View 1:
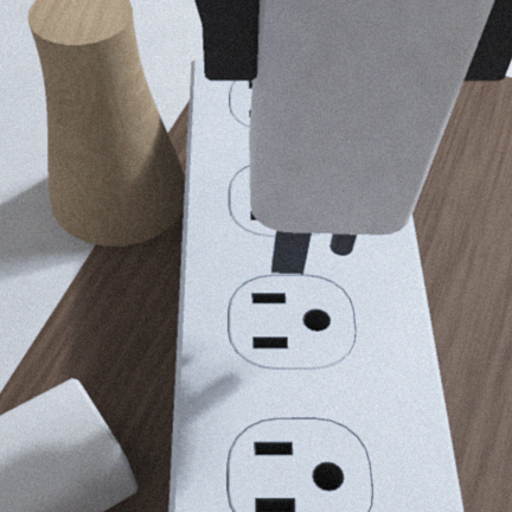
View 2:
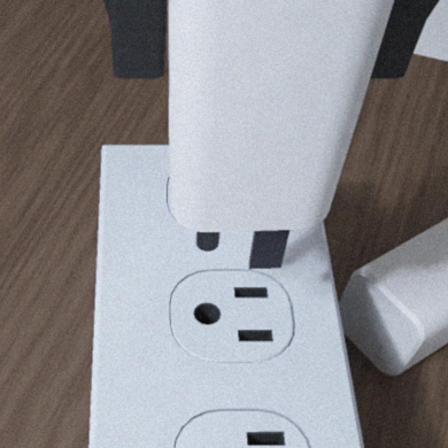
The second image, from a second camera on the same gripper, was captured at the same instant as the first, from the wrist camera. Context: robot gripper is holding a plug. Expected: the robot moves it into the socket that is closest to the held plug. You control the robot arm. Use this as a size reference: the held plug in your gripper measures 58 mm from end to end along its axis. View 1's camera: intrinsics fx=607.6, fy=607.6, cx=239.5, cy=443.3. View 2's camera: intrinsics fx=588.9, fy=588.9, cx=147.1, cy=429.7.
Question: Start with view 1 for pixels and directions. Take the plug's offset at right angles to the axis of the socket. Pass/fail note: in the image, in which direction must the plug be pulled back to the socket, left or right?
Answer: Left
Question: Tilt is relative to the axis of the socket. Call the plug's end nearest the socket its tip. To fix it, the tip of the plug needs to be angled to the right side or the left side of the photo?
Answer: It needs to be angled to the right side.
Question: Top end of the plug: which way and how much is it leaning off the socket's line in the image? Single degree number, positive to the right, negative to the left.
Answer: 2.4°
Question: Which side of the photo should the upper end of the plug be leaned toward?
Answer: The left.
